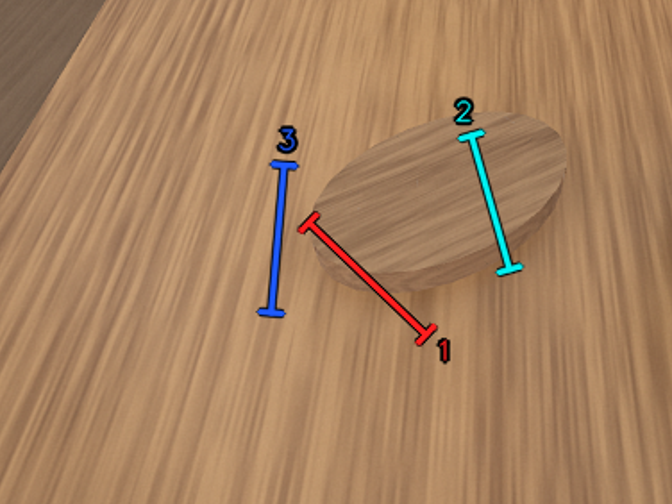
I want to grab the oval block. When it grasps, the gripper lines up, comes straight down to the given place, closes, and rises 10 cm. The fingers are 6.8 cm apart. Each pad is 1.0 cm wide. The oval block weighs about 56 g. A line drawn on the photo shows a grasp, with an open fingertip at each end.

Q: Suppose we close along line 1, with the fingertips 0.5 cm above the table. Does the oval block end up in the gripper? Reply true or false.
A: false
